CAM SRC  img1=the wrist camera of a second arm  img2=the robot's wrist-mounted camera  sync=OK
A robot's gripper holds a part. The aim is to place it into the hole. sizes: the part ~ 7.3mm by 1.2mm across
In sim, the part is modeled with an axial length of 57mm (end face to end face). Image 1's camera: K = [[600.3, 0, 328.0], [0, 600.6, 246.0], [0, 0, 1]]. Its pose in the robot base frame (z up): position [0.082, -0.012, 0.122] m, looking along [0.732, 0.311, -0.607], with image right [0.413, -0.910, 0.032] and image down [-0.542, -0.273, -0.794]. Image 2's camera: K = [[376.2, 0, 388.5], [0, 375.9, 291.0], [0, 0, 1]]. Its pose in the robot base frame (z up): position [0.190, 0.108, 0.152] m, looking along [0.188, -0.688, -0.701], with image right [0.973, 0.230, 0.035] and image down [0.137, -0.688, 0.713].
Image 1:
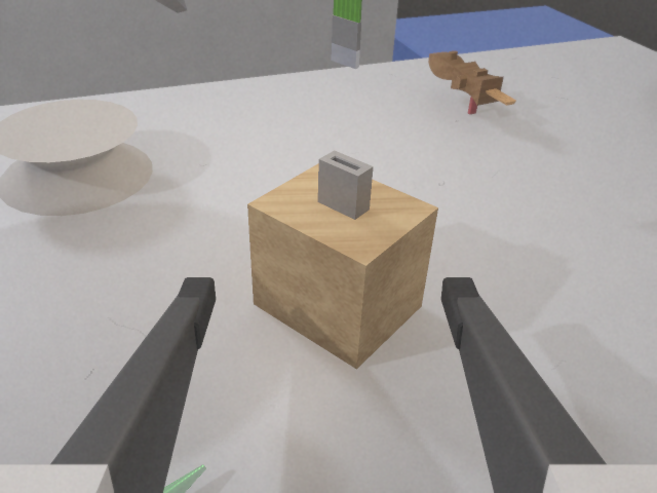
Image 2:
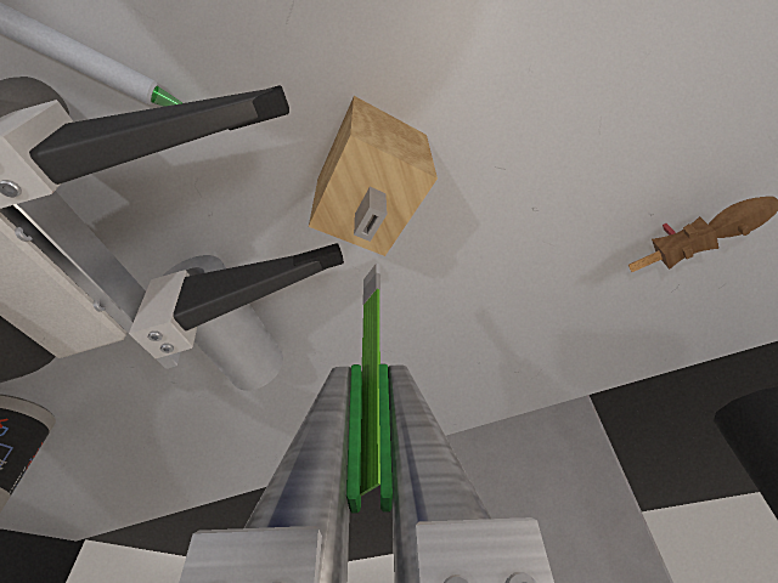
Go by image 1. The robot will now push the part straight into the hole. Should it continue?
Not yet. Twist the part 3 degrees anticlockwise, as seen from its tail end. Move the part 1.4 mm to the right and 0.8 mm nearer to the camera. Then guide it straight in.
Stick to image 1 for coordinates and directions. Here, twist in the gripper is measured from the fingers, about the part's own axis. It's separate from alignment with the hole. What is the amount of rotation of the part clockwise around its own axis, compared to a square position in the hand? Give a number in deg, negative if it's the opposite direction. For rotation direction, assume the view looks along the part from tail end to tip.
31
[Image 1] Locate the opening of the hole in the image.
(345, 162)
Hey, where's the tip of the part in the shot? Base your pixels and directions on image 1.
(344, 64)
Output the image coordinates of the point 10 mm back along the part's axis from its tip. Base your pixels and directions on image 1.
(346, 18)
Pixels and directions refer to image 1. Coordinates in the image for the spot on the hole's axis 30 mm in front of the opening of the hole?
(352, 42)
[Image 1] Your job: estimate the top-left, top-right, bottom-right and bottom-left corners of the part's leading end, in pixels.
(331, 60), (334, 59), (358, 67), (355, 69)
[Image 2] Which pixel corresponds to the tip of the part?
(371, 271)
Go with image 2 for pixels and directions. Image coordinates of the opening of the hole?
(370, 224)
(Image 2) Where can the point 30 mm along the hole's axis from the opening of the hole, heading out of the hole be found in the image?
(370, 289)
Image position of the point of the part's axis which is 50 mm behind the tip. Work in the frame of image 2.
(369, 449)
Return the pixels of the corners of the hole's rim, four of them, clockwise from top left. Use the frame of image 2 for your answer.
(372, 215), (377, 217), (367, 234), (362, 232)
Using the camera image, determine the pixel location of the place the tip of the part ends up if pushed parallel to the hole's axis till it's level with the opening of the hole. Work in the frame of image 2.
(371, 221)
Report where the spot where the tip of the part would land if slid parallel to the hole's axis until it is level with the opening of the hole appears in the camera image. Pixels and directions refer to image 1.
(340, 161)
